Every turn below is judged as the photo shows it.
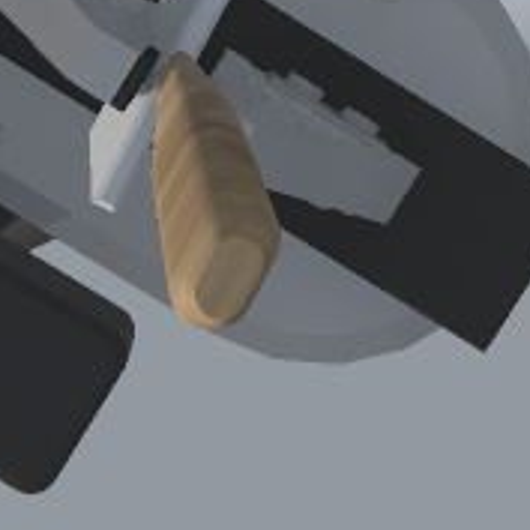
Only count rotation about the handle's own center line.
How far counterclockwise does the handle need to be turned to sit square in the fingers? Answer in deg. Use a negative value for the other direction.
-3
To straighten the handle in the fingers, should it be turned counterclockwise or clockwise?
Clockwise
